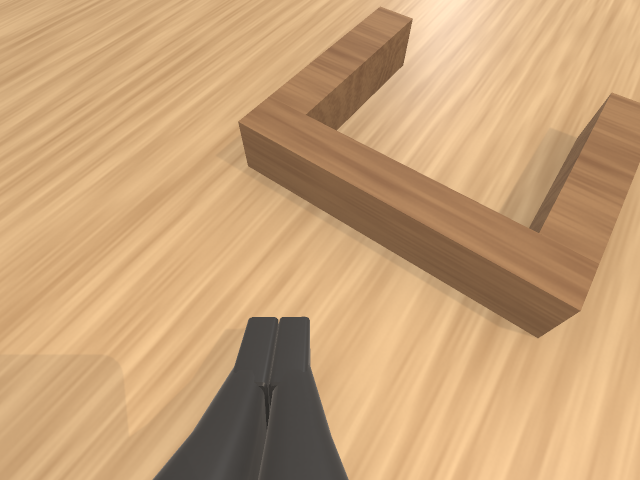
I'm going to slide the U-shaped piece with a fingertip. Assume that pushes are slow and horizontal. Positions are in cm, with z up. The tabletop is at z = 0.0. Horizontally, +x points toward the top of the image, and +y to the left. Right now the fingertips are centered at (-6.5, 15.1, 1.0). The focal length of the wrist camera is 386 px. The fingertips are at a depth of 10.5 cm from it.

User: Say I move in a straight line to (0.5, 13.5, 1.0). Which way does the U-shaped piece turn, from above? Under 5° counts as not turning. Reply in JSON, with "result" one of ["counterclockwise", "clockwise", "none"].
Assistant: {"result": "clockwise"}

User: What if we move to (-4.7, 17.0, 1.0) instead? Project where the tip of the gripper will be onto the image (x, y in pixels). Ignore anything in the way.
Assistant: (218, 283)

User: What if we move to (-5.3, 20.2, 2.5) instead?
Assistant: (78, 281)

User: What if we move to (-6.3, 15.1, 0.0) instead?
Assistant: (283, 346)

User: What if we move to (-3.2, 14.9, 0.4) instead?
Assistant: (291, 249)
